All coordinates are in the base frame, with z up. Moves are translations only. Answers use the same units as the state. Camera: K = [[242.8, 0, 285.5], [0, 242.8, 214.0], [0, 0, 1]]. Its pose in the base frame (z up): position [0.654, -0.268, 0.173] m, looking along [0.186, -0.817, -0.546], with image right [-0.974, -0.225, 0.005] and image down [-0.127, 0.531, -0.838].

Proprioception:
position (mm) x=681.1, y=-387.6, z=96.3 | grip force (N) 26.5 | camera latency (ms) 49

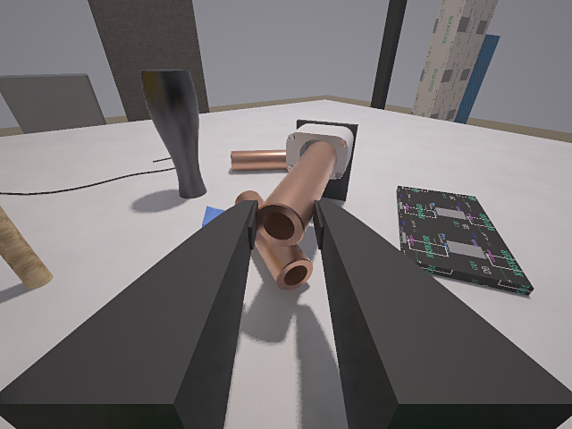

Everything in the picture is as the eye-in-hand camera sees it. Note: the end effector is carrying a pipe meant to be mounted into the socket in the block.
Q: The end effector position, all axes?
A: x=681.1, y=-387.6, z=96.3

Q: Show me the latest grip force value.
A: 26.5 N

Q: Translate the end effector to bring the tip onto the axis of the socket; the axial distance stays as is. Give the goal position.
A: x=689.5, y=-388.7, z=93.3
